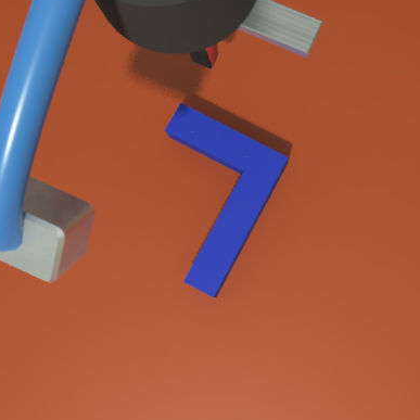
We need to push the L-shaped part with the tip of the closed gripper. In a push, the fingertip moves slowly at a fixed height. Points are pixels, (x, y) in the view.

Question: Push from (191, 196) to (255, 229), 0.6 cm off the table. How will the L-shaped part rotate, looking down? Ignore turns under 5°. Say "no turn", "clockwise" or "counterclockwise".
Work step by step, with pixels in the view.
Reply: In the view, it goes mostly right.
The center of mass is at (228, 190).
The push's line passes below the center of mass.
Pushing right, below the center of mass, turns it counterclockwise.
Answer: counterclockwise
